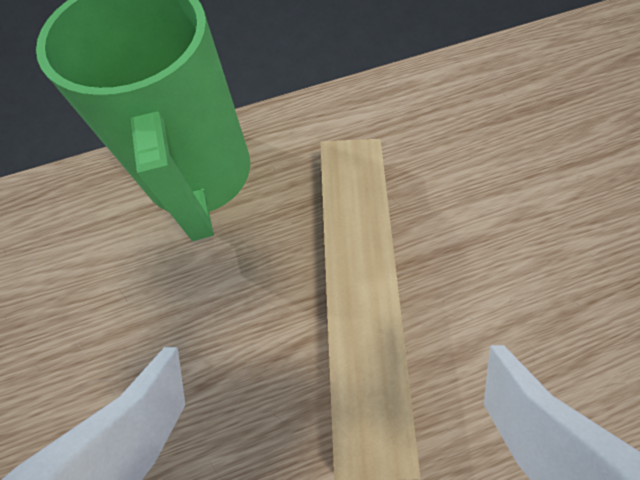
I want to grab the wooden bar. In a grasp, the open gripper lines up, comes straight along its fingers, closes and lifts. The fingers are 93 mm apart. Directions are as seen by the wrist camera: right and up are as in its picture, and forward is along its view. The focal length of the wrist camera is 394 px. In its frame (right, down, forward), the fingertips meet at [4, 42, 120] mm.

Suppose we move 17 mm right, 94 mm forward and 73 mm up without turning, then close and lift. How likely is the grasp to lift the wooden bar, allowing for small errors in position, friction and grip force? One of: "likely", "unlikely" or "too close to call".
too close to call

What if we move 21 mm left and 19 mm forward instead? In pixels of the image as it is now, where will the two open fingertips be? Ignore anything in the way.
[140, 358] and [402, 357]

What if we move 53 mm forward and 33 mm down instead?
[223, 411] and [435, 410]

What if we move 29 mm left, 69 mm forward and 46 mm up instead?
[171, 232] and [364, 229]

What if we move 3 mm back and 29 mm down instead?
[178, 475] and [490, 476]
